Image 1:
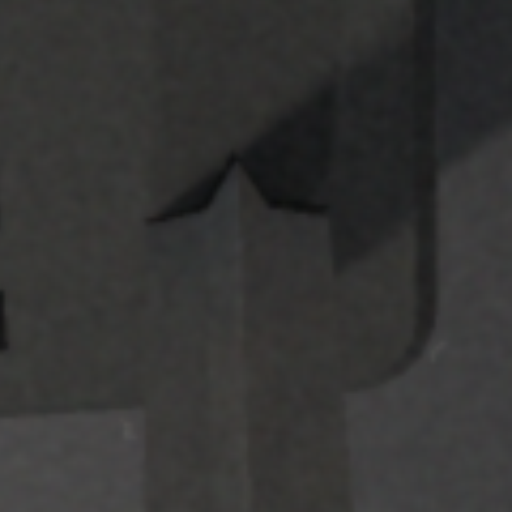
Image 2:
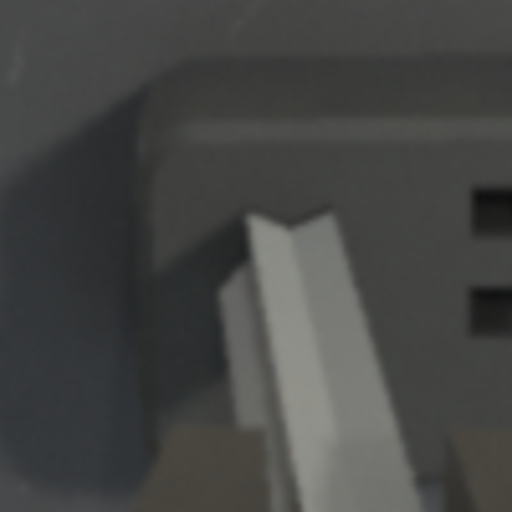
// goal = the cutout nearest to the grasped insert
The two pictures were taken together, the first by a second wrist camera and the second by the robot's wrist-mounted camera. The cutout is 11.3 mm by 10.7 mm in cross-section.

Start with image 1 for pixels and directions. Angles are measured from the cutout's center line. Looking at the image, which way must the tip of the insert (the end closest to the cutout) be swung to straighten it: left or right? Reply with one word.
left

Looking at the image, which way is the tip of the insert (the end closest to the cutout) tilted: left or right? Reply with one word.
right

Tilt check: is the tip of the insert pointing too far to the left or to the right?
right
